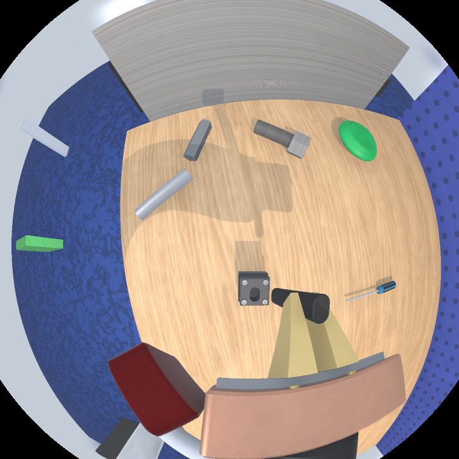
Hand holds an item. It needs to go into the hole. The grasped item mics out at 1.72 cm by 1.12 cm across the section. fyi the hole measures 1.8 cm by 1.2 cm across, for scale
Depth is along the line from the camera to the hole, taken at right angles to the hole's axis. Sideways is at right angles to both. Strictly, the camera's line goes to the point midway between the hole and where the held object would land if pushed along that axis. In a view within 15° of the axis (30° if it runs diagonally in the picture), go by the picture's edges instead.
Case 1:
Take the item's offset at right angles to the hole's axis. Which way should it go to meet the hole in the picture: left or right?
Left

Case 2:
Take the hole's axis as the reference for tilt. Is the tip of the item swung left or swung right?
It's swung left.

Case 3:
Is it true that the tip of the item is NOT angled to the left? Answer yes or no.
no

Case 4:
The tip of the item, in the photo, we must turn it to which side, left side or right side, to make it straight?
right

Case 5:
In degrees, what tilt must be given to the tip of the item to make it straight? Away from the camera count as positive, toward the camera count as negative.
-6°

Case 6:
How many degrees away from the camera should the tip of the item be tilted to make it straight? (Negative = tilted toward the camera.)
-6°

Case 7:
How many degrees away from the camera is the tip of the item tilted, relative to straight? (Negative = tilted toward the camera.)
6°
